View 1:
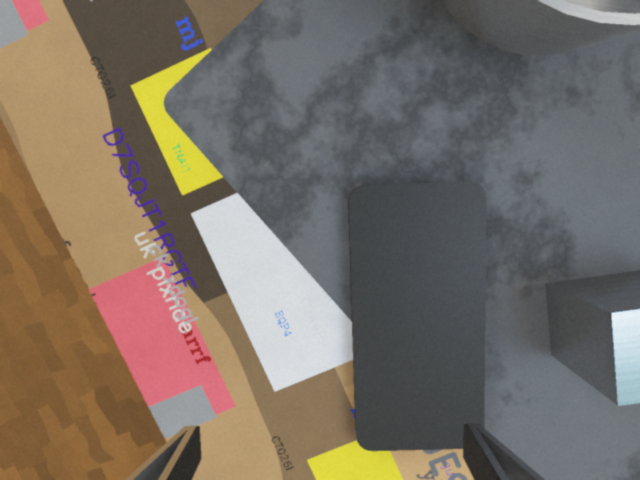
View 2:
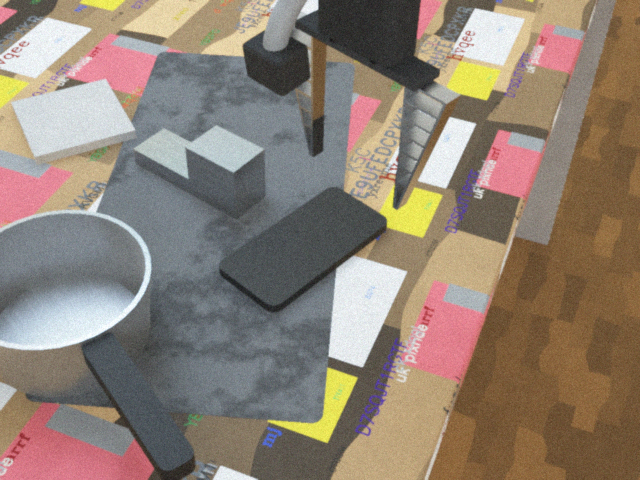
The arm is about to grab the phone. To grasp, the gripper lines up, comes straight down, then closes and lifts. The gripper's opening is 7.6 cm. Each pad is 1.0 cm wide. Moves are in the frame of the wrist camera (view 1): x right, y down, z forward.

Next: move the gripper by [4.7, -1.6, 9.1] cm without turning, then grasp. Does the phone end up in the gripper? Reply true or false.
true

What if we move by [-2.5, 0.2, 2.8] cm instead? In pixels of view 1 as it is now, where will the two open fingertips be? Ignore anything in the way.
[153, 411] and [366, 409]

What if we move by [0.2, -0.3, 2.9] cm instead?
[230, 395] and [442, 393]
